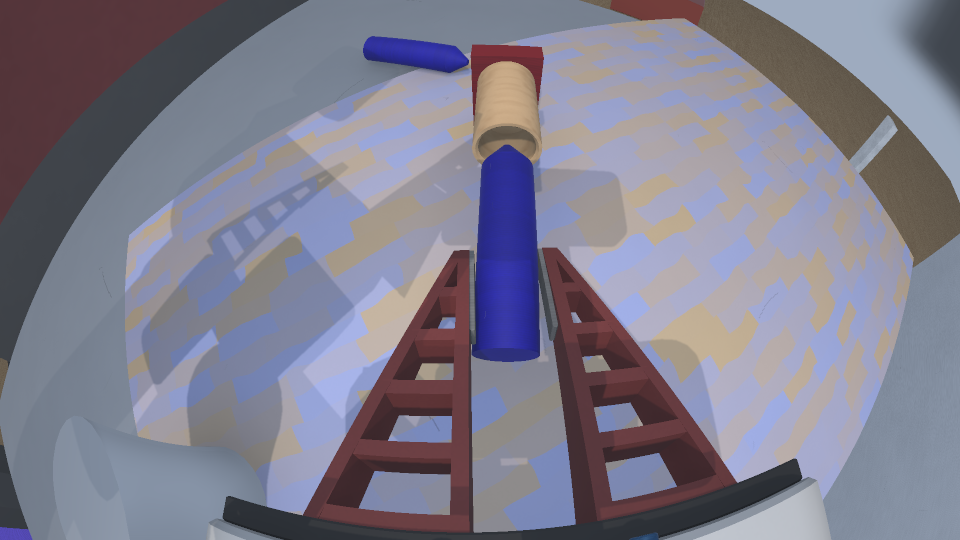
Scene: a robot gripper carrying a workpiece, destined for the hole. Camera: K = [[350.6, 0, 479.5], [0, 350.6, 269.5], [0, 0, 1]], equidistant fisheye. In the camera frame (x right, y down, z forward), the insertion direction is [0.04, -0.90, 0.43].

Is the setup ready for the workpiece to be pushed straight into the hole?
Yes. It's lined up and straight, so push it straight in.
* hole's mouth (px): [507, 149]
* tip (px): [507, 147]
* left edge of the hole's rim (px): [478, 149]
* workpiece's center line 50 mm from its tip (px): [507, 258]
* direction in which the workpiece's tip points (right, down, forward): [0.04, -0.90, 0.43]
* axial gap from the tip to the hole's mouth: 0 mm
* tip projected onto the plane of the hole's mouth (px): [507, 147]
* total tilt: 0 degrees
